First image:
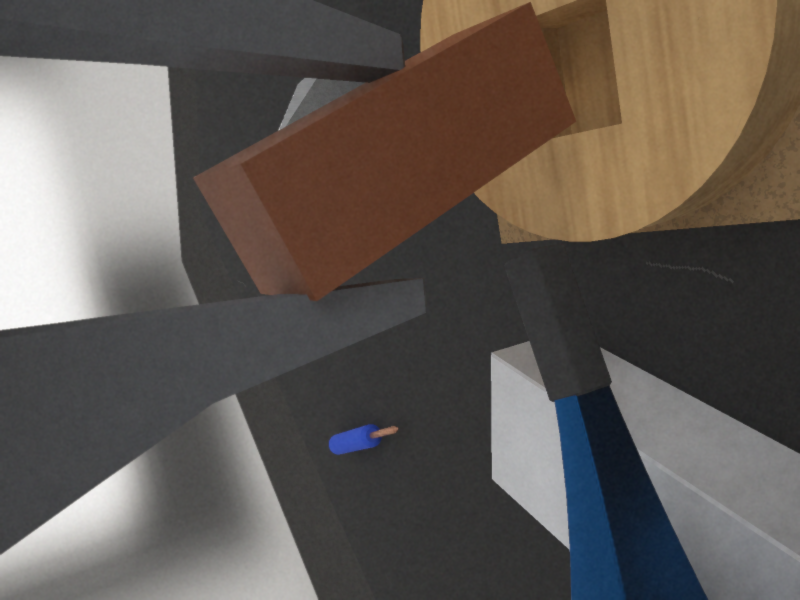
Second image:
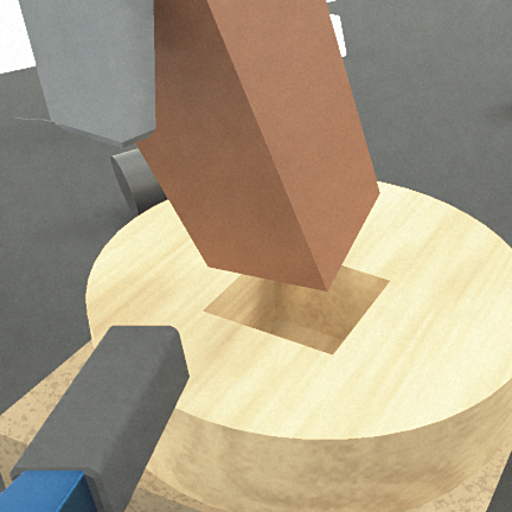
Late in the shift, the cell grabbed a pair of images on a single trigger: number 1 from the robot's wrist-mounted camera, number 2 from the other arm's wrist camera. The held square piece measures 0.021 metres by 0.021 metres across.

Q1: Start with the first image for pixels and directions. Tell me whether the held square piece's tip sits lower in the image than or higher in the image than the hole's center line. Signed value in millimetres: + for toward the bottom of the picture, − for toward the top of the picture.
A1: 0.0
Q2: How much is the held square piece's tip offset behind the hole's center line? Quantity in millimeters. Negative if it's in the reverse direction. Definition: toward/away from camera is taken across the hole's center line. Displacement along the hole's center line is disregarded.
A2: 1.2
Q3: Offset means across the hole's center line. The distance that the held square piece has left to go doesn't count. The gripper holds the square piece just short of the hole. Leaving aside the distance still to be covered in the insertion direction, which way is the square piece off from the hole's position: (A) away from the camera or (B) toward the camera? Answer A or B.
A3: A
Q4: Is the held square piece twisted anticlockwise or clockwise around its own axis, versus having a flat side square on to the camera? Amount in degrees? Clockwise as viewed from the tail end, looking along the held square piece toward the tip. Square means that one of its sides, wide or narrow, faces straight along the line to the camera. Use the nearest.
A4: 10° clockwise
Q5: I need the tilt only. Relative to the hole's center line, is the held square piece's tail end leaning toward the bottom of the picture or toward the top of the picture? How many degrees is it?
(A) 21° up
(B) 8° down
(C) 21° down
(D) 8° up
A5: C
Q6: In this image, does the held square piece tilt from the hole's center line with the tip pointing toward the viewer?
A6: Yes
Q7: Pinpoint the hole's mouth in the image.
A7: (560, 73)
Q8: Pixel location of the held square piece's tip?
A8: (512, 76)
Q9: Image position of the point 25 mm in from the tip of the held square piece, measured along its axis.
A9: (410, 138)
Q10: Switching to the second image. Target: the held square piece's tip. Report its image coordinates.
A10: (295, 229)
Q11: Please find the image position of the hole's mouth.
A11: (301, 295)
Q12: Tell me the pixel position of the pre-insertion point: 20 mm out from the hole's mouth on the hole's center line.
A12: (302, 189)
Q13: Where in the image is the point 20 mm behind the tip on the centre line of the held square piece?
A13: (253, 130)
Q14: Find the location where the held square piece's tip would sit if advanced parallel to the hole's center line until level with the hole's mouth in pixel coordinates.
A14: (295, 292)
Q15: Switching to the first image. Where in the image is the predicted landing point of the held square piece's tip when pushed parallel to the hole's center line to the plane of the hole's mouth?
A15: (554, 73)
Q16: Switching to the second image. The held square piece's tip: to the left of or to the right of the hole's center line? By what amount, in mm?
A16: 1.0 mm left
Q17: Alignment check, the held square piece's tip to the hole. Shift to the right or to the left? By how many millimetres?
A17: 1.0 mm right
